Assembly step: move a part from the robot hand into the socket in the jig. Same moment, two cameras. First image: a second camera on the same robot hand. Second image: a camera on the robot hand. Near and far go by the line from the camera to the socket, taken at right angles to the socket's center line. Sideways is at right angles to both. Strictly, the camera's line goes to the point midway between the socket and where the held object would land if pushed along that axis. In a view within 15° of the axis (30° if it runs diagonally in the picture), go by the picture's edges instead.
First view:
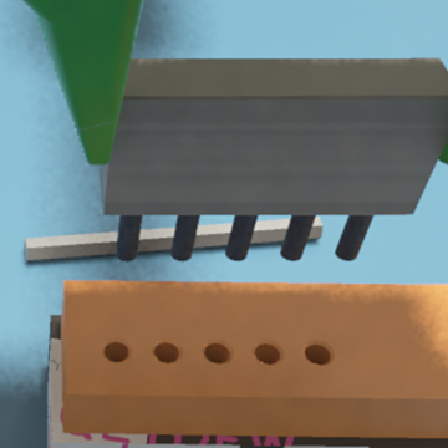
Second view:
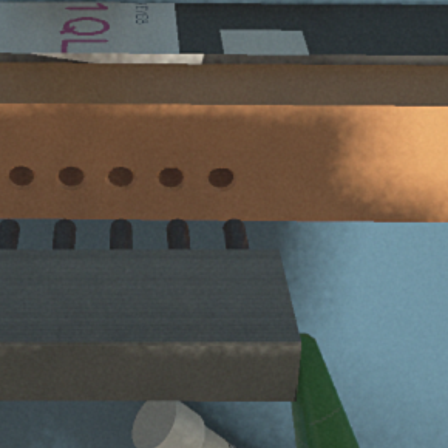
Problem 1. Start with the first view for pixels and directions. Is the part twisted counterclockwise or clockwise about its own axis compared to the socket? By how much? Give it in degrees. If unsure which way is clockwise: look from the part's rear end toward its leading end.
Counterclockwise, 0.9°
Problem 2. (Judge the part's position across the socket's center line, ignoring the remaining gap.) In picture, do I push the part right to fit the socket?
Yes
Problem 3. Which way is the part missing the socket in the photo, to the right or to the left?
It's missing it to the left.
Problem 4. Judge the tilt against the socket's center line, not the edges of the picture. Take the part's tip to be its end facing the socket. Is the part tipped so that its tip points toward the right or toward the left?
Its tip points toward the right.
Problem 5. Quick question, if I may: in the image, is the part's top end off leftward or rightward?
It is off 2.2° leftward.
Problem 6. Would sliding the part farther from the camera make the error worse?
Yes
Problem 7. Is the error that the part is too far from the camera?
Yes
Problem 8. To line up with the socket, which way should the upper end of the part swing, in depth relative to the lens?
Toward the lens
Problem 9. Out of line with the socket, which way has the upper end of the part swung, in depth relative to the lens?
Away from the lens
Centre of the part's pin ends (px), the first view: (236, 254)
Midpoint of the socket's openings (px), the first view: (217, 351)
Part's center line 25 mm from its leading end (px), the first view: (276, 100)
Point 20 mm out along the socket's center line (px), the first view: (246, 266)
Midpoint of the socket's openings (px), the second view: (121, 178)
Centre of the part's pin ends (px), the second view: (121, 227)
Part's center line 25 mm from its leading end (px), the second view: (121, 354)
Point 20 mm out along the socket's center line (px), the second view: (121, 268)
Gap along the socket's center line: 0.0171 m
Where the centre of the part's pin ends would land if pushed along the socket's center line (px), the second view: (120, 153)
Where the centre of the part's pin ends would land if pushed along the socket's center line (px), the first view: (213, 326)
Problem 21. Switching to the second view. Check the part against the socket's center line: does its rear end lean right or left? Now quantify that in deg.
Left, 0.1°
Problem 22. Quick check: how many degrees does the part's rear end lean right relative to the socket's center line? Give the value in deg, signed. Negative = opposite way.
-0.1
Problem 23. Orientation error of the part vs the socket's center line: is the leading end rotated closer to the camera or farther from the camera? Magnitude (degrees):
Farther, 5.8°
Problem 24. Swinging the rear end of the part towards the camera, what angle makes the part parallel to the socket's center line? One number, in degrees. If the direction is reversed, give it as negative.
-5.8
